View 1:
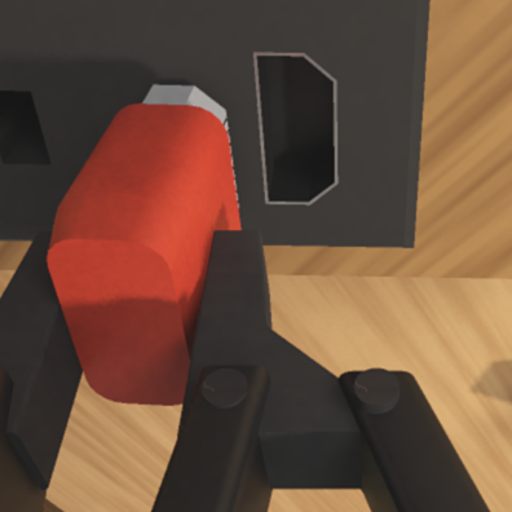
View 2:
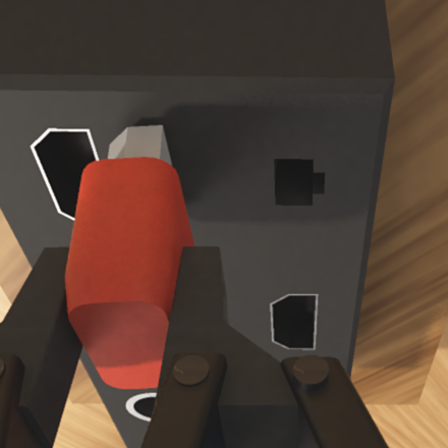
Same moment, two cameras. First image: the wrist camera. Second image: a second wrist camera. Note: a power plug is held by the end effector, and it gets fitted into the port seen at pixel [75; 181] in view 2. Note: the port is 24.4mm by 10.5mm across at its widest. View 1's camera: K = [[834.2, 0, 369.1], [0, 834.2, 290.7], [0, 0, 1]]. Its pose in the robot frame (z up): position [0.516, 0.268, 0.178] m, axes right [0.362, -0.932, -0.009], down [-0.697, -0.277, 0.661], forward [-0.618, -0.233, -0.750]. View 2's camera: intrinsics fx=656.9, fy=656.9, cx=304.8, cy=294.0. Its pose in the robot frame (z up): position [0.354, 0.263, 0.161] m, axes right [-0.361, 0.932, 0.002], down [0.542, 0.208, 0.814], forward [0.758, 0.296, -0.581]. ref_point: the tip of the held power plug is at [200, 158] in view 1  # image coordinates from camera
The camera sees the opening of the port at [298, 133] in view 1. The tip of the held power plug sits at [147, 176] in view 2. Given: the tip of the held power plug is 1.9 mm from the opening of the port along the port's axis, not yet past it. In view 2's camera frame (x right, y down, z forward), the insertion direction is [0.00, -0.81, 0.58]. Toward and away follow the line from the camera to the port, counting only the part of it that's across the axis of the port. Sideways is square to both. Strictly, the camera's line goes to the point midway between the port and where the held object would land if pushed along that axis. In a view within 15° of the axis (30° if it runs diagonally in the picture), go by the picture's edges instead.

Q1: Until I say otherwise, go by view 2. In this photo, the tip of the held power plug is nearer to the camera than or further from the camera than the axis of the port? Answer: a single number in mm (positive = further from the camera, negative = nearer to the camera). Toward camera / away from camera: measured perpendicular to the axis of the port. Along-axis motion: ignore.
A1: -8.5
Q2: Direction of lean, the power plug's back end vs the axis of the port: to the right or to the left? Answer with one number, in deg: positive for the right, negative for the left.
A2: 4
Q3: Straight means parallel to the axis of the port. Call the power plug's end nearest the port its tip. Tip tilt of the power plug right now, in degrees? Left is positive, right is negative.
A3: +4°
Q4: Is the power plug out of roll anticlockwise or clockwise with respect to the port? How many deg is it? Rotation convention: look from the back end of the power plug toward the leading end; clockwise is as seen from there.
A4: Anticlockwise, 1°
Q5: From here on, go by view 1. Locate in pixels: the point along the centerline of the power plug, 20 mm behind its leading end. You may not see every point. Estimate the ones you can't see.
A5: [164, 240]
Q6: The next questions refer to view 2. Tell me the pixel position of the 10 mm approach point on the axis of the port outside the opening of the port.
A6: [64, 220]
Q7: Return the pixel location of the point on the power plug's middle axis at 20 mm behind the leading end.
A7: [140, 262]
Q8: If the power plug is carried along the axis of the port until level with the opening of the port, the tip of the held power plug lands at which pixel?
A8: [149, 168]
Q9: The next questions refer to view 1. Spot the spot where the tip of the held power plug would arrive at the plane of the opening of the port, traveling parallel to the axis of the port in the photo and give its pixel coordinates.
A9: [202, 151]
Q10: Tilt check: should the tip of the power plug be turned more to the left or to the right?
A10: left
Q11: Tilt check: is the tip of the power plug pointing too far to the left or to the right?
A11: right
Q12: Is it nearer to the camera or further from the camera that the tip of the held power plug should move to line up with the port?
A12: Nearer
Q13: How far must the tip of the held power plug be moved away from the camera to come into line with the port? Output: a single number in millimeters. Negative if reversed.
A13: -7.0
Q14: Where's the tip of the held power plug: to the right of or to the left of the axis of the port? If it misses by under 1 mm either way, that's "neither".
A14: Left
